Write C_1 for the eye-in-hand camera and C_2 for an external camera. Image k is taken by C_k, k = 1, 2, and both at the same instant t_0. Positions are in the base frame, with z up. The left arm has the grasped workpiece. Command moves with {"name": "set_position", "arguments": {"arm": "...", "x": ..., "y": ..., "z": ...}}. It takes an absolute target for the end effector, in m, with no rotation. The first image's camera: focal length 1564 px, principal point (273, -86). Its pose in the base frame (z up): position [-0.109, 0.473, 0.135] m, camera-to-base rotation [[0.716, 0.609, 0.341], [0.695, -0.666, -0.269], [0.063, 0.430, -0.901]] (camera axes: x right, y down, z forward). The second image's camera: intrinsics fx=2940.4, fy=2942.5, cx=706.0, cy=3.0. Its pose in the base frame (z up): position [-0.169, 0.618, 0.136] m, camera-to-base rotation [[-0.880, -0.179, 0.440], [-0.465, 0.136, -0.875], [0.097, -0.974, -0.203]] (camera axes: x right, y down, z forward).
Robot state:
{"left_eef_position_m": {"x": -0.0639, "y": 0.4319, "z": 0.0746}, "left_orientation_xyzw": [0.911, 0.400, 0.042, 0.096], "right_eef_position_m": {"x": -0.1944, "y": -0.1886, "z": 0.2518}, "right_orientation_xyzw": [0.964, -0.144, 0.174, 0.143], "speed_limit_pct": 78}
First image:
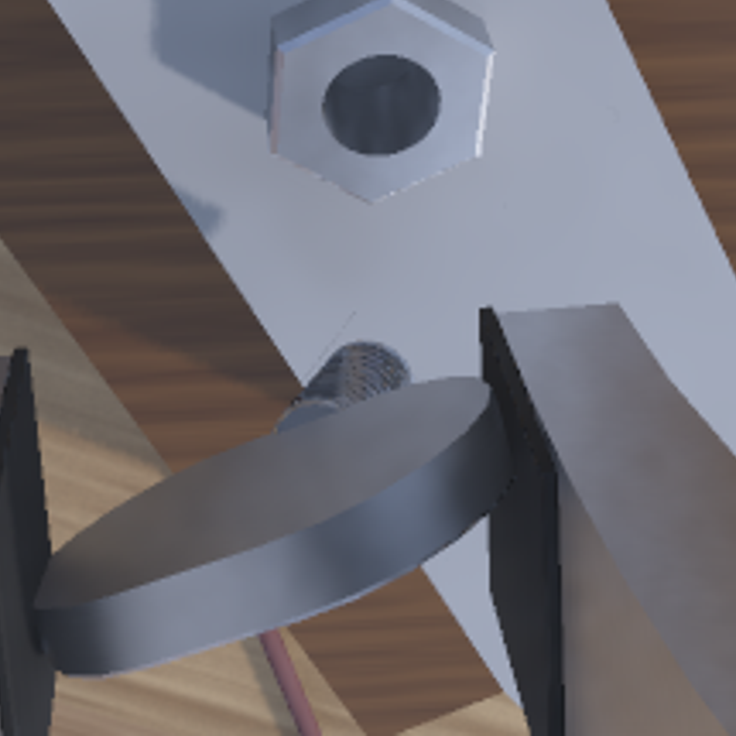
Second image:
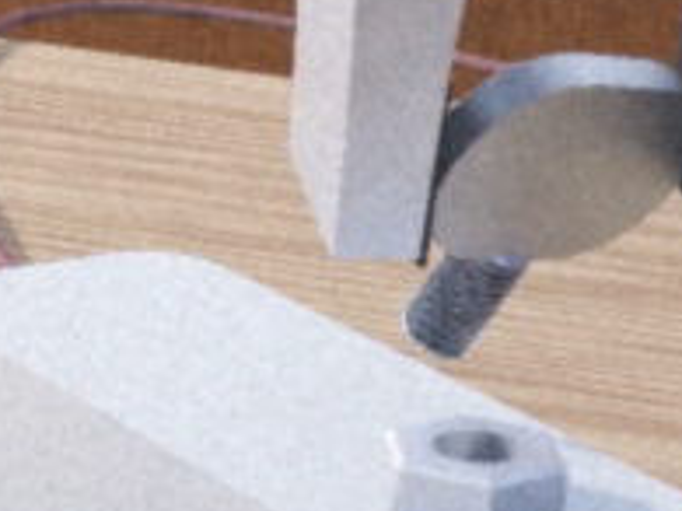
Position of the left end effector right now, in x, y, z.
{"x": -0.0639, "y": 0.4319, "z": 0.0746}
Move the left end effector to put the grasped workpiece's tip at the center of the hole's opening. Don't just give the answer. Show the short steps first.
Now at {"x": -0.0639, "y": 0.4319, "z": 0.0746}
Move by {"x": -0.0128, "y": 0.0136, "z": -0.0020}
x: -0.0639 - 0.0128 = -0.0767
y: 0.4319 + 0.0136 = 0.4455
z: 0.0746 - 0.0020 = 0.0726
Answer: {"name": "set_position", "arguments": {"arm": "left", "x": -0.0767, "y": 0.4455, "z": 0.0726}}
